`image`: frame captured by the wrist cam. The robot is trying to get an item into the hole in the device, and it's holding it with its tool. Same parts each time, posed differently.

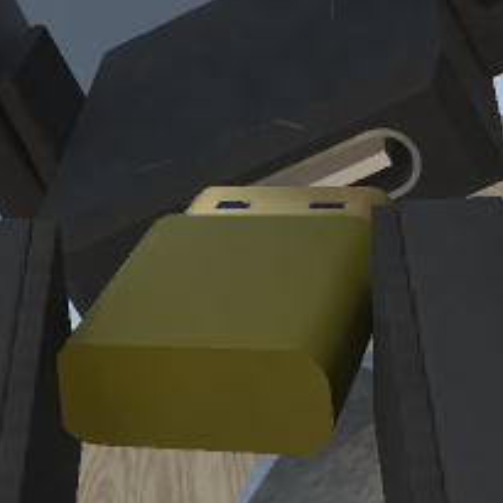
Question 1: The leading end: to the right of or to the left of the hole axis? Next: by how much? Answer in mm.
2 mm left
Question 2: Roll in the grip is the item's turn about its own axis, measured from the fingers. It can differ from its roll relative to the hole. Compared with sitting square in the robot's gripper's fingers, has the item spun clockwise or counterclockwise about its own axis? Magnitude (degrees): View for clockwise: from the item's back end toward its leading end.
3.5 deg counterclockwise
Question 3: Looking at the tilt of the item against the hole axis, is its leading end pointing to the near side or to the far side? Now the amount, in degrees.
2.0 deg to the far side
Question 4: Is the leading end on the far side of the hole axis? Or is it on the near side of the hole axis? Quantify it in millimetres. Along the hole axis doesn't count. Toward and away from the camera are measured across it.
0 mm

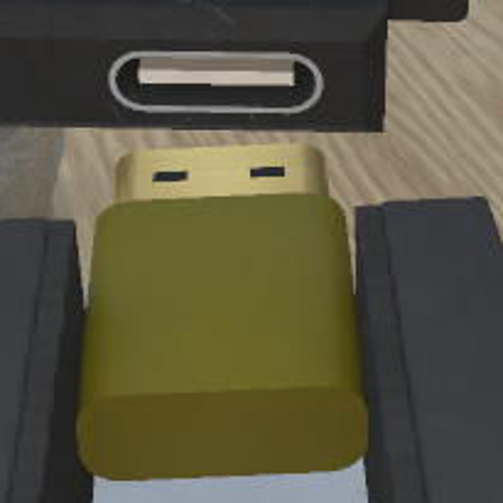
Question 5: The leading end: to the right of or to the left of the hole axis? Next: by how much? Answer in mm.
1 mm right
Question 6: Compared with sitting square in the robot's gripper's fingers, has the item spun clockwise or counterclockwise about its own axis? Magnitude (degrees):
0.0 deg
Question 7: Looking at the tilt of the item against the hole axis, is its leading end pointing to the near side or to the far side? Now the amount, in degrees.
2.9 deg to the far side
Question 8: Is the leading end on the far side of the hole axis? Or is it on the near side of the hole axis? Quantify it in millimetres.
1 mm to the near side

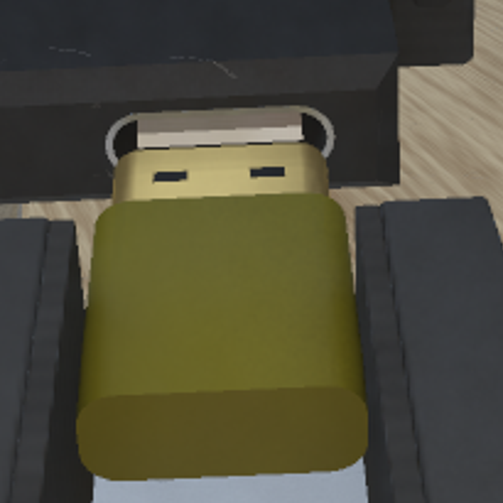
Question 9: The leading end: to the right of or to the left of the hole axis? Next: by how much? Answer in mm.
0 mm
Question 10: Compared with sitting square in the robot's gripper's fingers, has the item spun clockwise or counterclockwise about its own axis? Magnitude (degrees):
0.0 deg
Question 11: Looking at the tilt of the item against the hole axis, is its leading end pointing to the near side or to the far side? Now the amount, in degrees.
0.0 deg
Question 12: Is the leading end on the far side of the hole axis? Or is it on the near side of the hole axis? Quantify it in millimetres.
0 mm

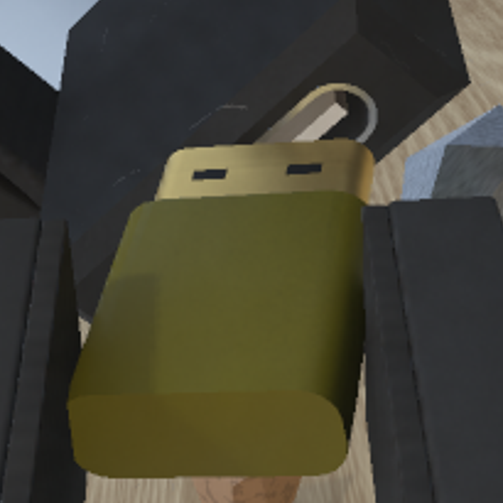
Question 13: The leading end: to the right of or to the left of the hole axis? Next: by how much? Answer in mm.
1 mm left
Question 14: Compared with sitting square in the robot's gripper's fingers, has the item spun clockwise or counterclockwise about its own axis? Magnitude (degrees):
8.2 deg counterclockwise
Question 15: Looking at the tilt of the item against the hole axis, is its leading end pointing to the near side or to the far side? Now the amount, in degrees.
0.8 deg to the near side
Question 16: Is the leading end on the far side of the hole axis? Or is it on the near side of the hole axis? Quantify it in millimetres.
1 mm to the near side

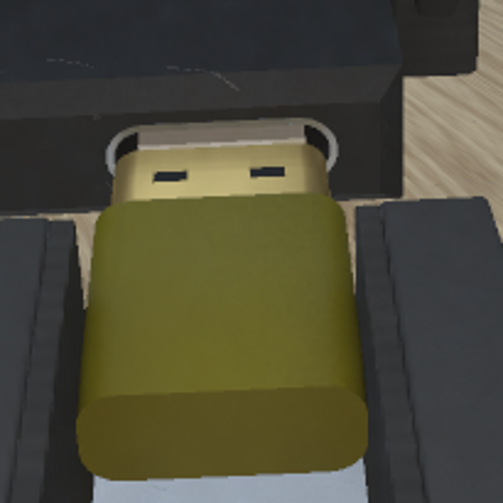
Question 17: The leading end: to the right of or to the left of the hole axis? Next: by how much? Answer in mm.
0 mm
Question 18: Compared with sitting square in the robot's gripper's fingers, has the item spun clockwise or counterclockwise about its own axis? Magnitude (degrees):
0.0 deg
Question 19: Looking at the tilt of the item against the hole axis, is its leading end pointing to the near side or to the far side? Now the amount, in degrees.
0.0 deg
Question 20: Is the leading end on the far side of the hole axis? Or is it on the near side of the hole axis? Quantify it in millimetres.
0 mm

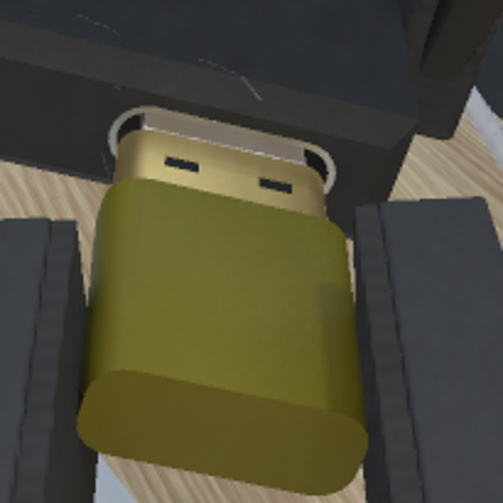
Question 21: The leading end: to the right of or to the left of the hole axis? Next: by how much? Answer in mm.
0 mm
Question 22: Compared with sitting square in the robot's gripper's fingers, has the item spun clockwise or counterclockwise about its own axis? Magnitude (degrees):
18.7 deg clockwise
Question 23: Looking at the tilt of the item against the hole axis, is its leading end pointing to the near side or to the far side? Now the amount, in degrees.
0.5 deg to the far side
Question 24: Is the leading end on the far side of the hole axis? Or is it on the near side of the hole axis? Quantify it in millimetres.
0 mm

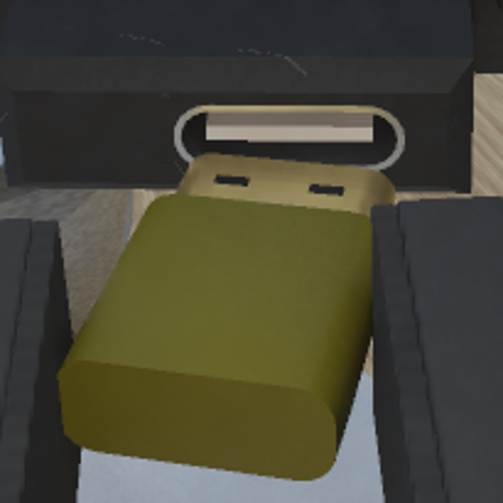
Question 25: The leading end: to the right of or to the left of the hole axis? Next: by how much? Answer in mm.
1 mm right
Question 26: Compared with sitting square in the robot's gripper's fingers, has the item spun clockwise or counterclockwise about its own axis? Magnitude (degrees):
0.8 deg clockwise
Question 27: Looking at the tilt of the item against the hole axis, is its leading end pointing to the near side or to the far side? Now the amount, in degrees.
3.1 deg to the far side
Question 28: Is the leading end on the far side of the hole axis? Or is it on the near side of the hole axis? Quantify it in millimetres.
2 mm to the far side

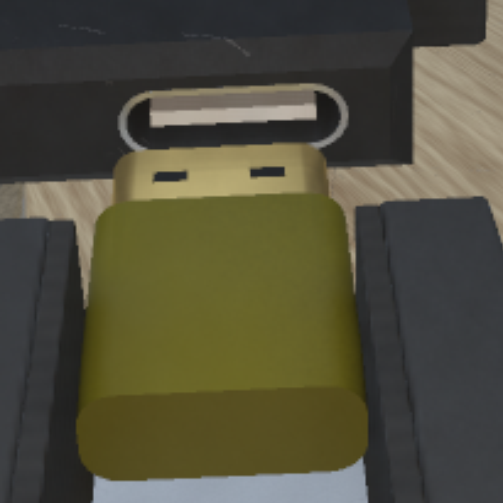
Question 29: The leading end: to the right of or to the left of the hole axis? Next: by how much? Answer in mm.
1 mm left
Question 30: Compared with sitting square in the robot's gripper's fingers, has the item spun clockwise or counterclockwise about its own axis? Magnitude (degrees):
0.0 deg
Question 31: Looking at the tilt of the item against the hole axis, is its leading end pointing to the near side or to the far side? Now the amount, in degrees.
0.0 deg
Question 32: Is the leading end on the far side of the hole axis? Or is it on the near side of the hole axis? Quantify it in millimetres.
2 mm to the far side
